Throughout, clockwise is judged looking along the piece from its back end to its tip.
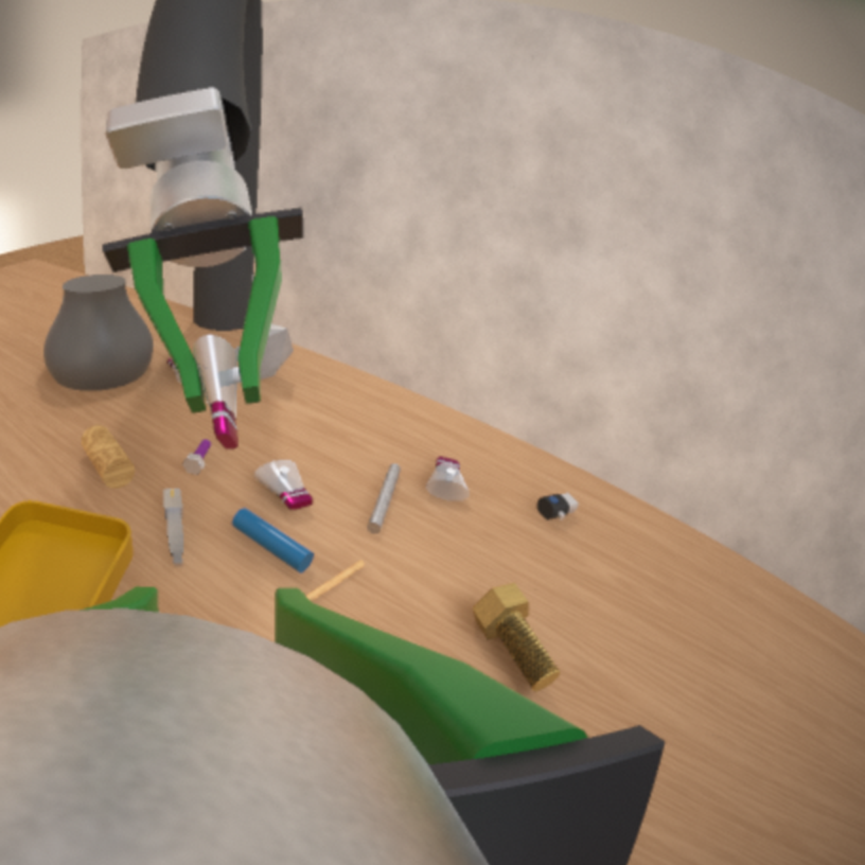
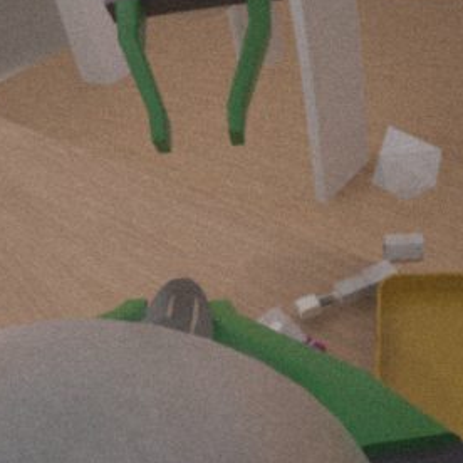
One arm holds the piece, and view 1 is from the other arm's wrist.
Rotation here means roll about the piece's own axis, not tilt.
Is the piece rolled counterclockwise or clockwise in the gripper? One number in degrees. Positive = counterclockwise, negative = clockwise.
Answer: -8
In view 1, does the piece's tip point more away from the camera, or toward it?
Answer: toward
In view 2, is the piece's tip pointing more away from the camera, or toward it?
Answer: away
